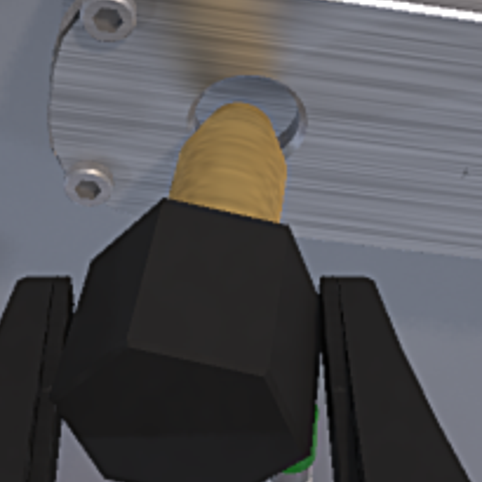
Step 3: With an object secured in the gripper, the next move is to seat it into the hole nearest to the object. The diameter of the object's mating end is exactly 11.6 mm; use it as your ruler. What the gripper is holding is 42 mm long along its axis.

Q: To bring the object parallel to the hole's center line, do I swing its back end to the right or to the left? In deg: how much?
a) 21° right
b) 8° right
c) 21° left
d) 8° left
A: b
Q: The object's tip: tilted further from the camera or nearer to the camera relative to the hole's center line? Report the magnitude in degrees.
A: 1° further
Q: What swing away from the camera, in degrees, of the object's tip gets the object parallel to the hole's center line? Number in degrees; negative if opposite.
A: -1
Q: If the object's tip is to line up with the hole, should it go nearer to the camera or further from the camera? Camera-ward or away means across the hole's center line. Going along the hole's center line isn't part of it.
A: further
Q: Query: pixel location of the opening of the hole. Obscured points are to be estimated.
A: (246, 125)
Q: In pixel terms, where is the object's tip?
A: (240, 128)
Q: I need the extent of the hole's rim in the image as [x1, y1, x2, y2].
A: [194, 81, 299, 165]
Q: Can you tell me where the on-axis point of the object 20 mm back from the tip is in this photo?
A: (215, 253)
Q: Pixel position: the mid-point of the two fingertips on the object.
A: (195, 288)
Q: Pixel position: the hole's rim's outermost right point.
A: (299, 122)
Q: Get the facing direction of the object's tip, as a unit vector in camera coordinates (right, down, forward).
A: [0.14, -0.71, 0.69]
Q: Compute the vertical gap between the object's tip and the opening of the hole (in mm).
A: 2.8
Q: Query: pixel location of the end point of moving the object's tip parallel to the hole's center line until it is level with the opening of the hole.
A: (239, 113)
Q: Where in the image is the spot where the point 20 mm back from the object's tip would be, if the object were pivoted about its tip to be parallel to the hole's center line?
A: (244, 256)
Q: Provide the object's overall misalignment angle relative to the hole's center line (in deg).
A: 8
